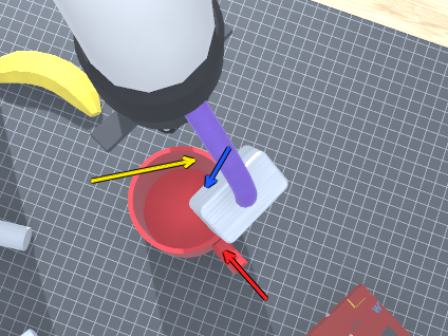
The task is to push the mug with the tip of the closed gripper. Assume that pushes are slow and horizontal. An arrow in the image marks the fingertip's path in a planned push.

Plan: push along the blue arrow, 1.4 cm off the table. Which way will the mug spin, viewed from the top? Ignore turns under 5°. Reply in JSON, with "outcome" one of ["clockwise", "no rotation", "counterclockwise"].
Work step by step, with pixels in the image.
The push goes from [228, 148] to [207, 185].
In the image, it goes mostly down.
The center of mass is at [189, 211].
The push's line passes through the center of mass.
Pushing down, through the center of mass, slides it with almost no turn.
Answer: {"outcome": "no rotation"}
